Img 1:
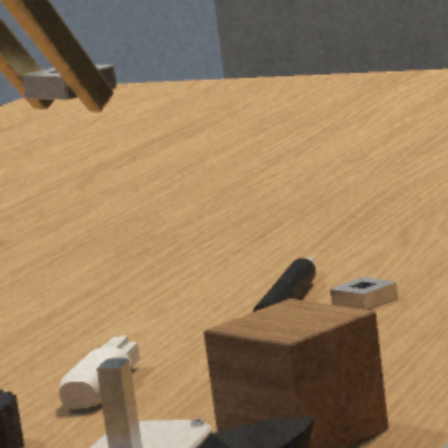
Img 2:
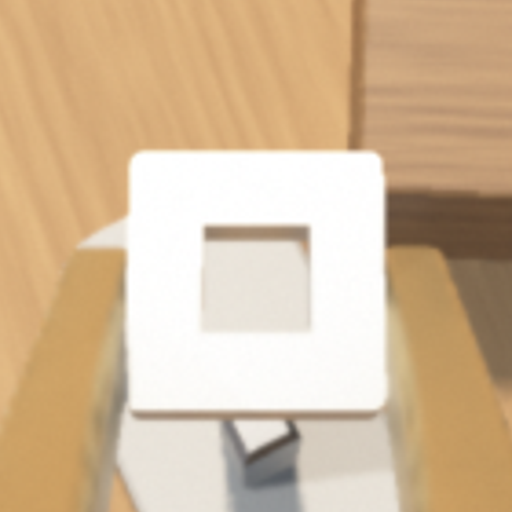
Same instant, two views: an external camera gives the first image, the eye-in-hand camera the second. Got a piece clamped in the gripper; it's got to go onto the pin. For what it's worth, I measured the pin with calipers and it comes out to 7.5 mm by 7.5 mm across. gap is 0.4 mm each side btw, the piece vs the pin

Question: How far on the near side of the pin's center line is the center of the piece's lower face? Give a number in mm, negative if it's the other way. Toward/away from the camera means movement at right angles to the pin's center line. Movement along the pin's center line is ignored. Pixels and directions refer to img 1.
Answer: -0.2
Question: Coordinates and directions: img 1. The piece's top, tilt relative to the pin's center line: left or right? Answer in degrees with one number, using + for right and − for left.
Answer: 0
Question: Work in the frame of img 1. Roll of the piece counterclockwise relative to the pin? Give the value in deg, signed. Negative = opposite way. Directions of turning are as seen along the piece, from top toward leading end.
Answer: -26
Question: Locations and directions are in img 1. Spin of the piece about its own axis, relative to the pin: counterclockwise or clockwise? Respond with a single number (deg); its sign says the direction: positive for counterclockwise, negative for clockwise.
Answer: -26
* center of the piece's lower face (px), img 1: (71, 93)
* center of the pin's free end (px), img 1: (112, 360)
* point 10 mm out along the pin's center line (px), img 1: (107, 327)
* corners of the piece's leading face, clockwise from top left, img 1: (24, 98), (74, 86), (118, 88), (68, 100)
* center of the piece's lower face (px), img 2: (256, 294)
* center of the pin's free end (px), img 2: (258, 421)
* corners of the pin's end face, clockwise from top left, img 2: (229, 410), (269, 390), (288, 431), (248, 452)
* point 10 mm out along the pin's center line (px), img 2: (258, 410)
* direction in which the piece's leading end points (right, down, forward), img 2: [-0.04, 0.40, 0.92]
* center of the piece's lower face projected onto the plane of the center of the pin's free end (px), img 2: (256, 421)
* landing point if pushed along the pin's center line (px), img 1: (111, 360)
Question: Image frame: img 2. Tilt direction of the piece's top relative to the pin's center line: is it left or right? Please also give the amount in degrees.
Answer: 0°
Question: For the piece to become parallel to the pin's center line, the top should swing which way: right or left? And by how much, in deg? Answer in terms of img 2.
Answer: 0°
